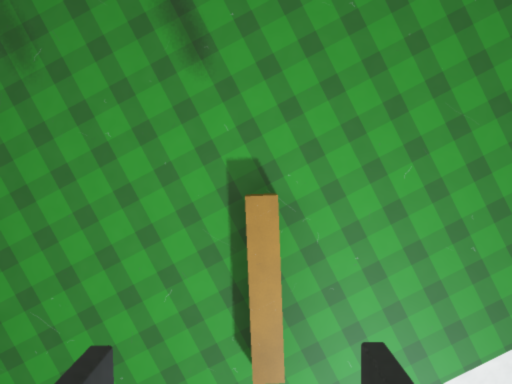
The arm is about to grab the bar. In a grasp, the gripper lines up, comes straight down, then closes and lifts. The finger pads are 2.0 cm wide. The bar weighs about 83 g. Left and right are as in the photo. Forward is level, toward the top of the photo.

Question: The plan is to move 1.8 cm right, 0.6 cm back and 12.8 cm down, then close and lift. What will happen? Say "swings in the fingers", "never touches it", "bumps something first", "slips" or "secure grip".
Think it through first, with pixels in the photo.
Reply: Open fingertips: [200, 290] and [337, 288]
Their height above the table: 1.8 cm
Way in: clear.
The fingers overlap it by 0.7 cm from their tips.
Width at the pads: 2.4 cm
Once gripped, the pads press on it head-on.
Weight: about 83 g
Center of mass: [264, 285], 0.2 cm horizontally from the middle of where it's gripped
The pads can hold that.
Answer: secure grip
